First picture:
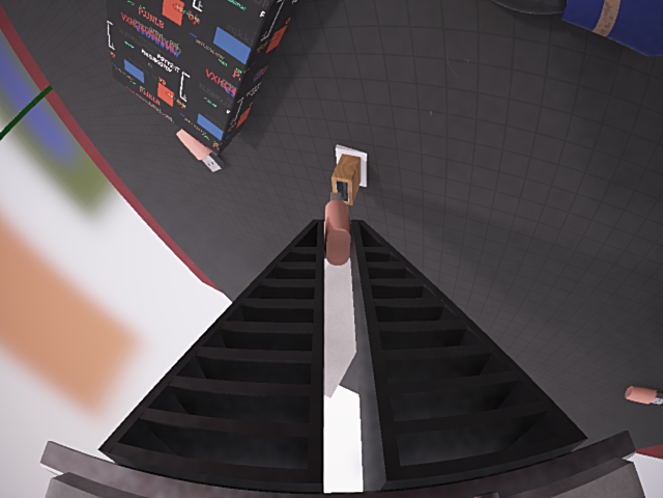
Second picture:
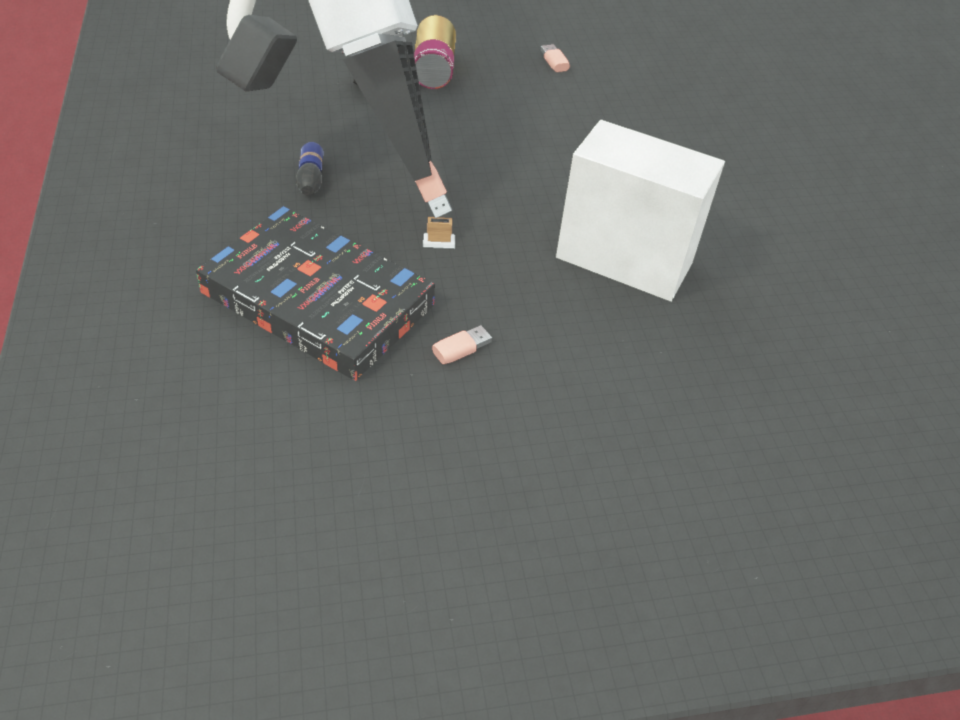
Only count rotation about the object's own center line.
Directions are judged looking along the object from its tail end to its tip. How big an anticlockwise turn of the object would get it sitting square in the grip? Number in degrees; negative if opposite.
2
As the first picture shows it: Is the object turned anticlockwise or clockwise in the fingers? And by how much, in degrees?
clockwise, 2 degrees
